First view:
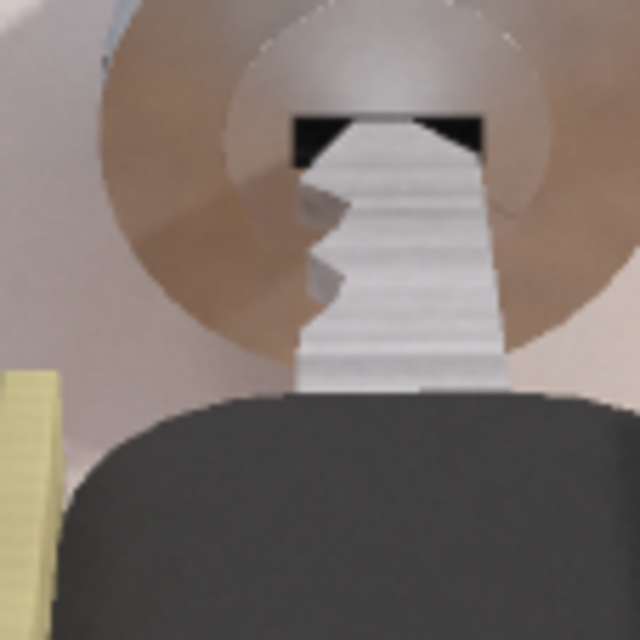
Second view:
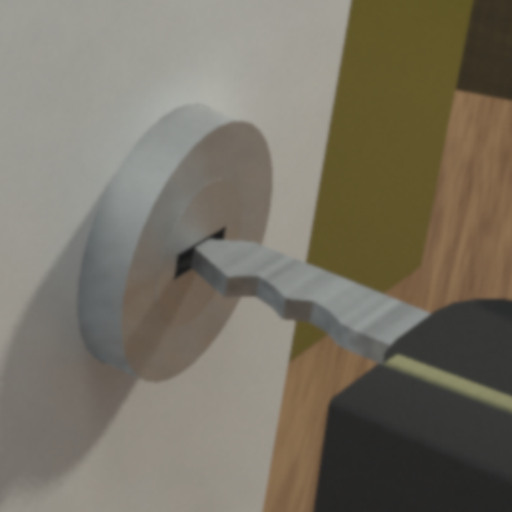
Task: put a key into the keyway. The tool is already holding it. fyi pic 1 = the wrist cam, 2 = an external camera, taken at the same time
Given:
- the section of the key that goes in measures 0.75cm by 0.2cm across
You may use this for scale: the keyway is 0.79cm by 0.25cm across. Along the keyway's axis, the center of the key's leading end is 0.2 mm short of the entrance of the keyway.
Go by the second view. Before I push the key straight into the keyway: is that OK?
Yes. It's lined up and straight, so push it straight in.
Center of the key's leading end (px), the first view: [382, 141]
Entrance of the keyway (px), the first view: [387, 140]
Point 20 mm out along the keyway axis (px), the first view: [412, 413]
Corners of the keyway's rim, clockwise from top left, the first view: [291, 115], [485, 113], [483, 165], [291, 167]
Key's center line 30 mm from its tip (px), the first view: [417, 588]
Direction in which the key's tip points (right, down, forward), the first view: [0.00, -0.55, 0.84]
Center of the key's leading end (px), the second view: [199, 253]
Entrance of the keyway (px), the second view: [199, 252]
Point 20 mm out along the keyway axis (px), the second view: [404, 336]
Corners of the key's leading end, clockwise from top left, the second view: [194, 247], [208, 239], [205, 259], [191, 268]
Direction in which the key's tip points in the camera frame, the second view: [-0.82, -0.33, 0.47]
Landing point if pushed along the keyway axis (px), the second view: [198, 253]
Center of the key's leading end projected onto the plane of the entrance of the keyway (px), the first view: [381, 139]
